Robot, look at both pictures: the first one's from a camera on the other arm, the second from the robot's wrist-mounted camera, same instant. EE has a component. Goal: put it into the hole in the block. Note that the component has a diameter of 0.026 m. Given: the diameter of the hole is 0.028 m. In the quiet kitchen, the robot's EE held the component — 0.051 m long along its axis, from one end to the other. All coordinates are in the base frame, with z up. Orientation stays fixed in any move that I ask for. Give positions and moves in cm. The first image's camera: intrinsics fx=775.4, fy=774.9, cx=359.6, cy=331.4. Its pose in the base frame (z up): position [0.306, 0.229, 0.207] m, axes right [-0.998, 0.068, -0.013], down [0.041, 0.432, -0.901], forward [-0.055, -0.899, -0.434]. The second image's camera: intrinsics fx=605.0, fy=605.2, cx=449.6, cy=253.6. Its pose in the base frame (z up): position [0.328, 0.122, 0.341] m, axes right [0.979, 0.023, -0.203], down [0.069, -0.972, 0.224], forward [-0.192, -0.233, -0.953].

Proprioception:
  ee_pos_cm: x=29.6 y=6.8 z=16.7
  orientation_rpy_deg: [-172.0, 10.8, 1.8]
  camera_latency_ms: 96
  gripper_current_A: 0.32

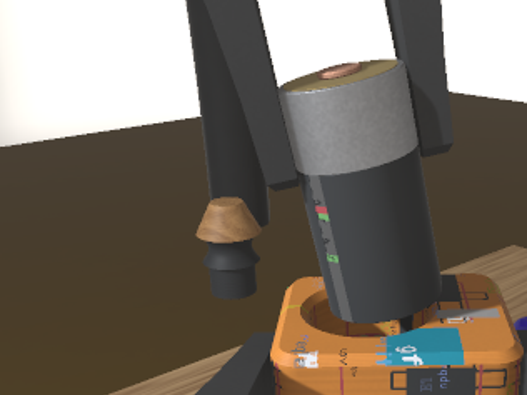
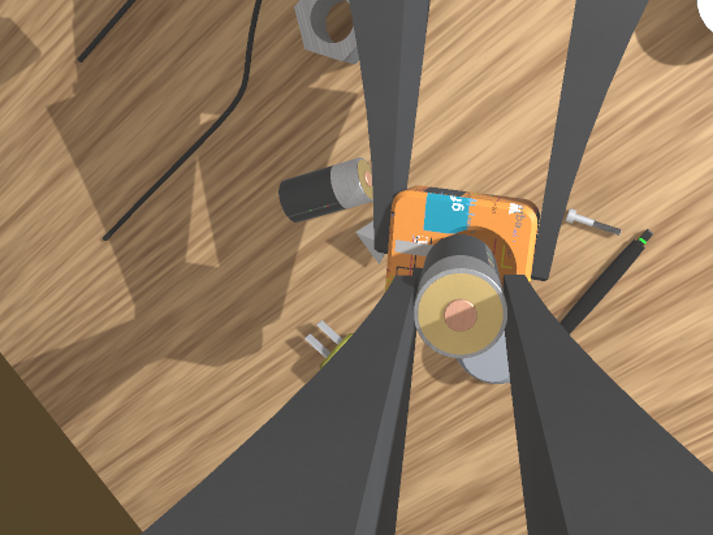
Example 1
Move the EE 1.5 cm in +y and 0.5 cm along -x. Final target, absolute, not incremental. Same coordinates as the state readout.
x=29.1 y=8.3 z=16.7
